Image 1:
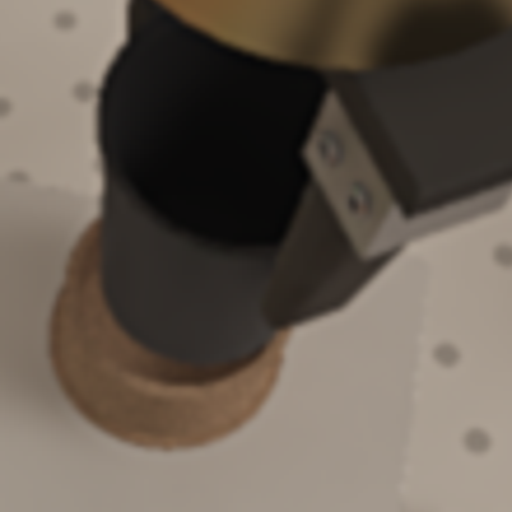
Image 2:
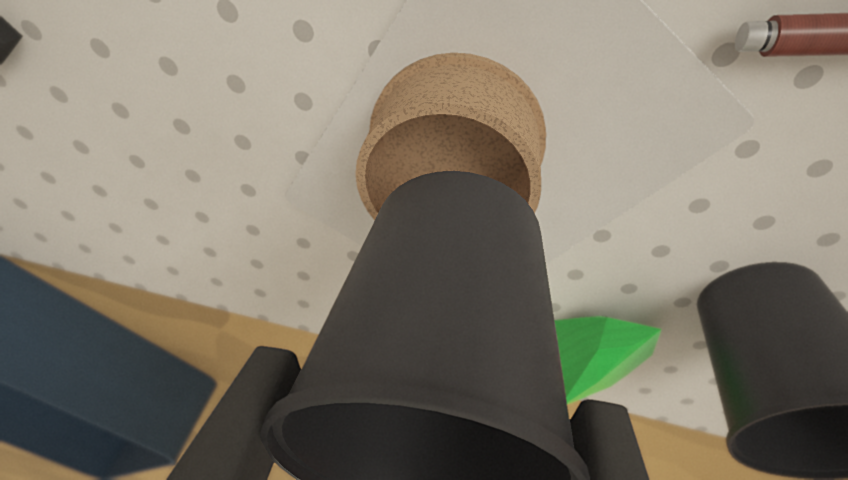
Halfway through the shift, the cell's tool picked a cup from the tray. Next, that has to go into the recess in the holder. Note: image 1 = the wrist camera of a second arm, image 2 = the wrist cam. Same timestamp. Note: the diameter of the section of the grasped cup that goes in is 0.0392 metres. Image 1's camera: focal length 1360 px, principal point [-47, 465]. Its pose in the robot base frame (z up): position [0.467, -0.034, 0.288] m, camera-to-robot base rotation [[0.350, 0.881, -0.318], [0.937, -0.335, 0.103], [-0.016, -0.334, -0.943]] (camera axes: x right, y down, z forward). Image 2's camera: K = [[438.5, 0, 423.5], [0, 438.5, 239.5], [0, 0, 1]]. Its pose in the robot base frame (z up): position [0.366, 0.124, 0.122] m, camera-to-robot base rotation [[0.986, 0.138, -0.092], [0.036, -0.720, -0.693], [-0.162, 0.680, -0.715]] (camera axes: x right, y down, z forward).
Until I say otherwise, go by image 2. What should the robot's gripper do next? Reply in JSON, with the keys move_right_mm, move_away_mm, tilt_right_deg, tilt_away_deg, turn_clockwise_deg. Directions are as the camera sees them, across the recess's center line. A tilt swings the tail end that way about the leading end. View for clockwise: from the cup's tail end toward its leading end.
{"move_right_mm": -5.0, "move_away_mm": -0.8, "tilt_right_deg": 0, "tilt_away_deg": 0, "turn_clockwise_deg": 0}
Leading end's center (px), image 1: [197, 274]
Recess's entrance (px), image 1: [180, 290]
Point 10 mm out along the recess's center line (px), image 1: [187, 268]
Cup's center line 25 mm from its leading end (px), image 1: [218, 210]
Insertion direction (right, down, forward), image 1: [0.02, 0.33, 0.94]
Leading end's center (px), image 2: [456, 239]
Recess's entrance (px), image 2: [445, 190]
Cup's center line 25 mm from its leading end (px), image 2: [443, 324]
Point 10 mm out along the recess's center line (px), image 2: [440, 214]
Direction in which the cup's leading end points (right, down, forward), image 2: [0.16, -0.68, 0.71]
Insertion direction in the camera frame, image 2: [0.16, -0.68, 0.71]
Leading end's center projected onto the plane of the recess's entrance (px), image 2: [463, 196]
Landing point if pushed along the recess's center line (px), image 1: [185, 312]
